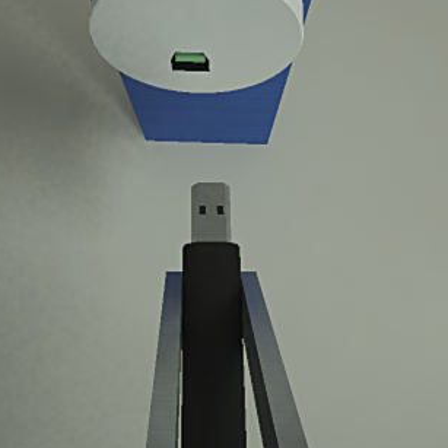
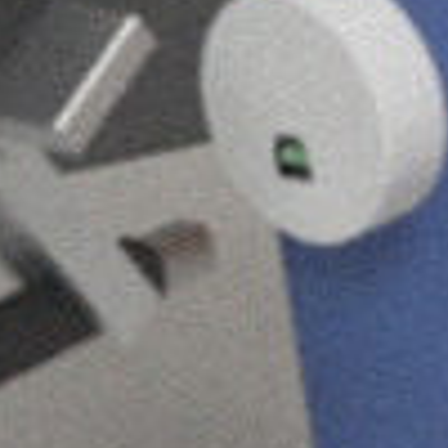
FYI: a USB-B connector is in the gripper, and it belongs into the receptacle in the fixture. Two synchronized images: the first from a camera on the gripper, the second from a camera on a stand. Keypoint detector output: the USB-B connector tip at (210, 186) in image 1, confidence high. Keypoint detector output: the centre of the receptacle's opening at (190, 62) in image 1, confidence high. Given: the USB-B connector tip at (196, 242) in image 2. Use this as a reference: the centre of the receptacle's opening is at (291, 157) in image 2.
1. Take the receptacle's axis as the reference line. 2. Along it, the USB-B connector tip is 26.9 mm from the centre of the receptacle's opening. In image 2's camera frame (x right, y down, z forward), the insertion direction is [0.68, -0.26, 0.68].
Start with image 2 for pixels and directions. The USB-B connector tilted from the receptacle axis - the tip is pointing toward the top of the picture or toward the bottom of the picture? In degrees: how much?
Up, 2°
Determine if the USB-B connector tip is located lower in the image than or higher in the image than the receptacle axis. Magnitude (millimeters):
Lower, 6.0 mm
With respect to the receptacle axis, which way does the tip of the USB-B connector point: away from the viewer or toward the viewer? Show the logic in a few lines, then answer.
If it were straight, the USB-B connector would be seen about 53° from end-on
It's seen about 51° from end-on
Its rear end leans 53 - 51 = 2° toward the viewer, so its tip points away from the viewer
Final answer: Away
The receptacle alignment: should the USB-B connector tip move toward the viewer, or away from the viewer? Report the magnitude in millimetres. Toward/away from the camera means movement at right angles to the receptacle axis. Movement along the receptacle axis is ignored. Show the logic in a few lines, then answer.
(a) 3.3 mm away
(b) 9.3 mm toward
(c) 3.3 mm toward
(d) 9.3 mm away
Image 2: tip at (196, 242), receptacle at (291, 157)
Image 1: tip at (210, 186), receptacle at (190, 62)
Let g be the gap along the axis, d the offset away from image 2's camera, and s the offset downward in image 2
s ≈ 6.0 mm
In image 2 it looks 18.9 mm out along the axis: 0.78 g + 0.63 d = 18.9
In image 1 it looks 5.7 mm across the axis (right is positive): -0.89 d + 0.46 s = 5.7
Solving: g = 26.9 mm, d = -3.3 mm
Final answer: a
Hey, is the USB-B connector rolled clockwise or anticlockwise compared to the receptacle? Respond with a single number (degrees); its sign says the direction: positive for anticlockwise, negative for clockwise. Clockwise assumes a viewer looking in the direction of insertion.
-3
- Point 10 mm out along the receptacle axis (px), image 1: (187, 103)
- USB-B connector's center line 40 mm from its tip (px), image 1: (213, 402)
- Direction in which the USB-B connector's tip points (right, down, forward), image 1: [0.00, -0.95, 0.32]
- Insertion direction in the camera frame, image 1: [0.05, -0.94, 0.32]
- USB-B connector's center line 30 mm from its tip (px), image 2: (57, 312)
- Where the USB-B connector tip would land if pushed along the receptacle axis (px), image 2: (318, 186)
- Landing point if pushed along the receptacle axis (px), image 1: (214, 72)
